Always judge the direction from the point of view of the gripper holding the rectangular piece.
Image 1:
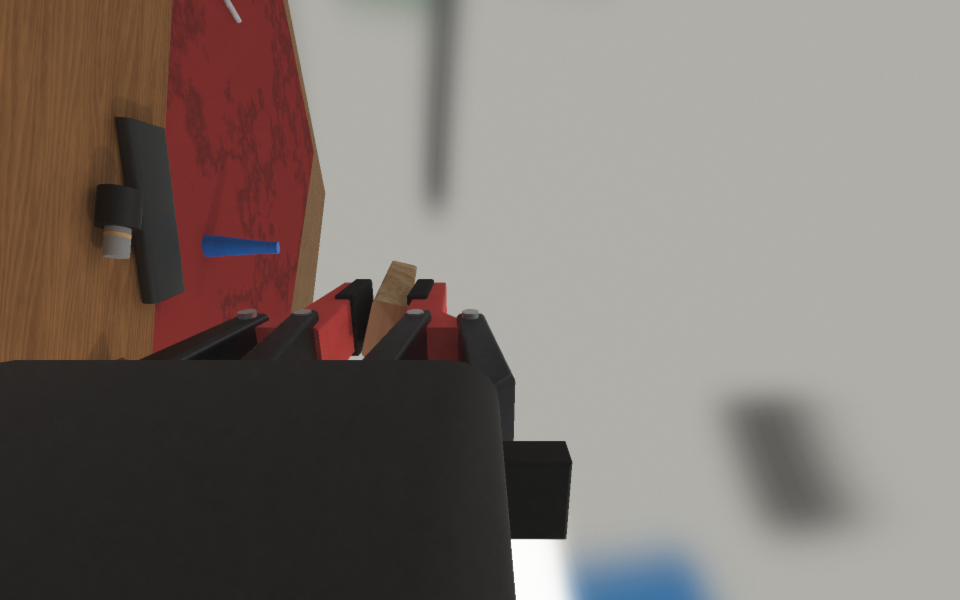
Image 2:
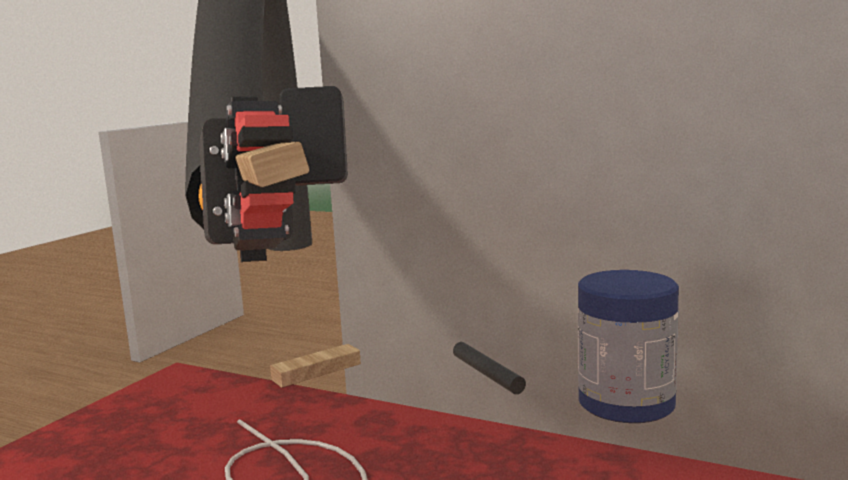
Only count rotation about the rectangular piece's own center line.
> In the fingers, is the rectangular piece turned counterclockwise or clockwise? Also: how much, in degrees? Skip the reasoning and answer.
clockwise, 16°

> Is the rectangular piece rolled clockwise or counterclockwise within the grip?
clockwise
